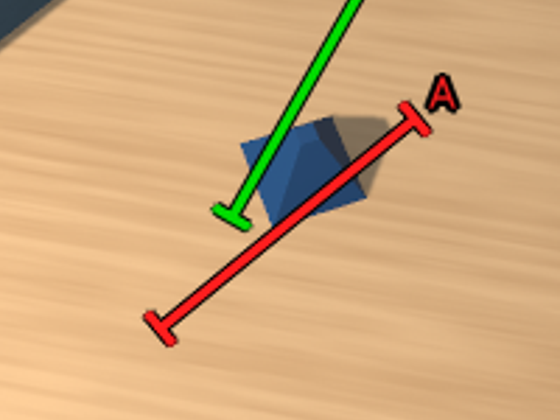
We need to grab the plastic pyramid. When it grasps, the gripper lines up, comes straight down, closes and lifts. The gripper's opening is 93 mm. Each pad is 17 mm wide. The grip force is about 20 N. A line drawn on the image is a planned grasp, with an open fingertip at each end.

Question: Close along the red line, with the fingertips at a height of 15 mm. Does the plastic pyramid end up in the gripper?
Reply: No
